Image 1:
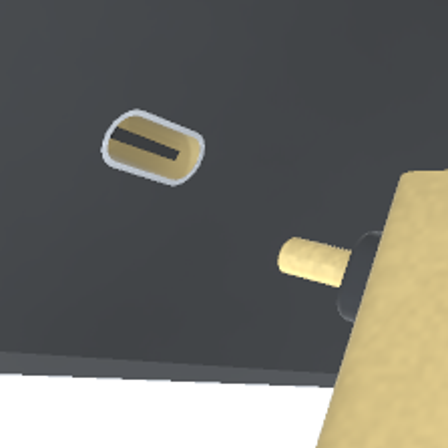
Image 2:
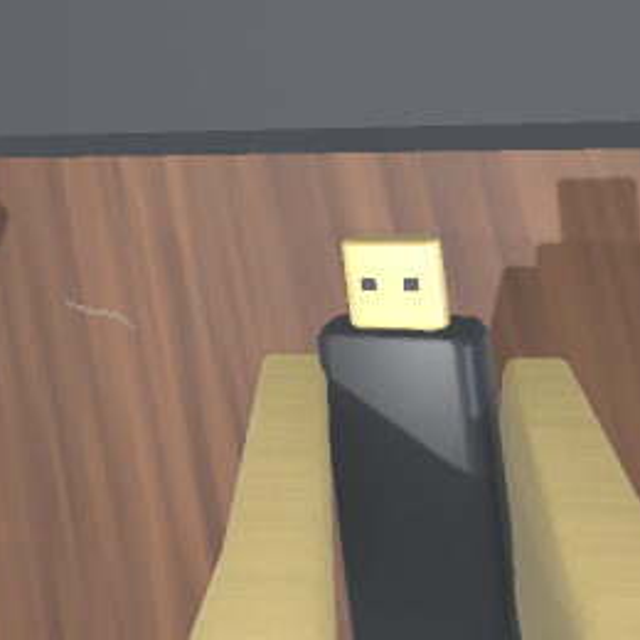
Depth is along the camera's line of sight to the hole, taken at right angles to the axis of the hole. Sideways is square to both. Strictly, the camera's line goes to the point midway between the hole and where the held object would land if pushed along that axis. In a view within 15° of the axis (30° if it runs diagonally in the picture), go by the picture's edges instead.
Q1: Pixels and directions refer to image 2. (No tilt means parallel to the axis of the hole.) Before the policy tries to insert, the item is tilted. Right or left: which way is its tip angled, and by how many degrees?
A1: Left, 3 degrees
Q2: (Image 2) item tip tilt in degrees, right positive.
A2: -3
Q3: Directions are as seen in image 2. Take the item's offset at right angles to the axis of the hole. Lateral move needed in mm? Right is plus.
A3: 11.9 mm
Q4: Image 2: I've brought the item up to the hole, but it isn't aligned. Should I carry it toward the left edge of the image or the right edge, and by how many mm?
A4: The right edge, 11.9 mm
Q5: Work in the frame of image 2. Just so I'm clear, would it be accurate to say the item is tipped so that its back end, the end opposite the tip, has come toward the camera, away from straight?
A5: No
